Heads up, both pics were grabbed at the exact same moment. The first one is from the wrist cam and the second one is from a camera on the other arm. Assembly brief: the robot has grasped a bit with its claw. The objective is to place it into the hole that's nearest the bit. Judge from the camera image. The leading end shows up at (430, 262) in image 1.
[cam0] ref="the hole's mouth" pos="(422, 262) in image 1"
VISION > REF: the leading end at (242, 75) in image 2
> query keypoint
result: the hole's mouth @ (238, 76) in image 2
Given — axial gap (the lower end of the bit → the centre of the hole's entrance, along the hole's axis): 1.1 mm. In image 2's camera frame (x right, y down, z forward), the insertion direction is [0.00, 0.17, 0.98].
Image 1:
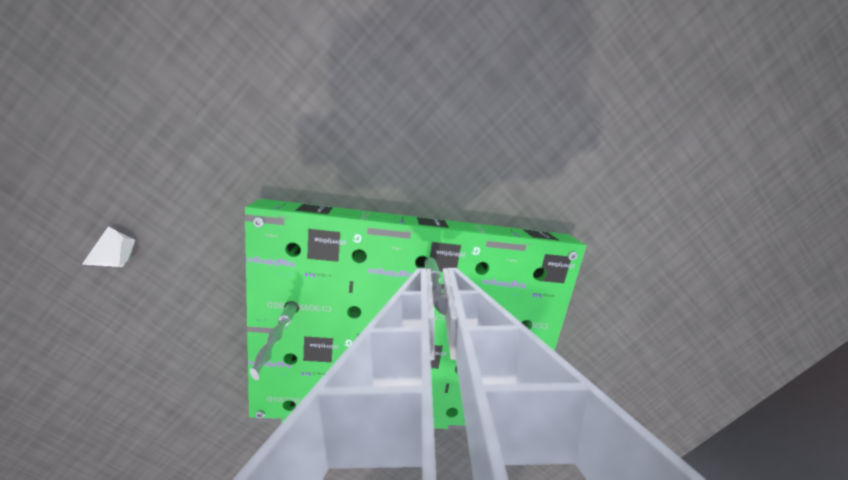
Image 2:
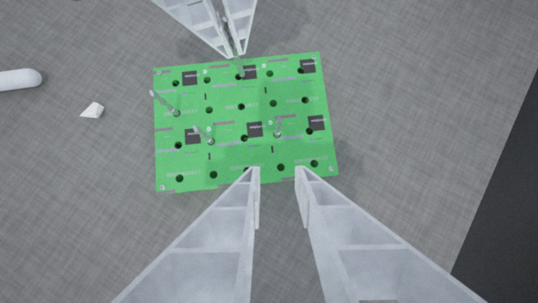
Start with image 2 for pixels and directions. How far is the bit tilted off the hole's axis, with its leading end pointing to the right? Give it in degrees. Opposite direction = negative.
3
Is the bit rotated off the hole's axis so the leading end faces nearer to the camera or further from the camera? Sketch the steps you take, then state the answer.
If it were straight, the bit would be seen about 28° from end-on
It's seen about 38° from end-on
Its rear end leans 38 - 28 = 10° further from the camera, so its leading end points nearer to the camera
Answer: nearer
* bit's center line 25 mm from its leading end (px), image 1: (434, 277)
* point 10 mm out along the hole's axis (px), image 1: (424, 271)
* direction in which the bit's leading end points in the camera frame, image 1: [-0.04, -0.14, 0.99]
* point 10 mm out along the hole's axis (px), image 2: (236, 71)
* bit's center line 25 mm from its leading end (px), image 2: (235, 54)
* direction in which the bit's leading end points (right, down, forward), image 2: [0.09, 0.33, 0.94]
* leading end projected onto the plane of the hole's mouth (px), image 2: (242, 75)
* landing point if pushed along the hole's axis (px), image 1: (430, 261)
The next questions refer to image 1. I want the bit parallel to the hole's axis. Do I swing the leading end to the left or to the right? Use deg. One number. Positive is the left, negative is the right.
0
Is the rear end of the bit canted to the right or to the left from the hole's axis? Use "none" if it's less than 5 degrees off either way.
none
